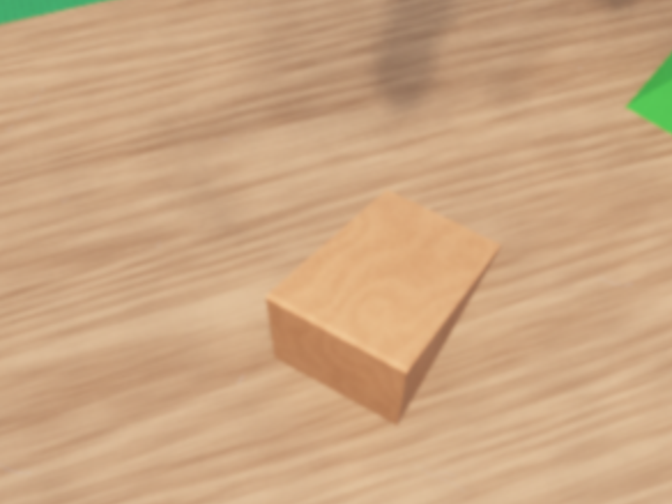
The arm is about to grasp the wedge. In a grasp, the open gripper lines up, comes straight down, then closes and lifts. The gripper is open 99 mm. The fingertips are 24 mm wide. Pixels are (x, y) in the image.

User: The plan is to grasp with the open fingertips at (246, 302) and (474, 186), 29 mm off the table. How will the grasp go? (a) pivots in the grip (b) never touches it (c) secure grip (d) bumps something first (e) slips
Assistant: e
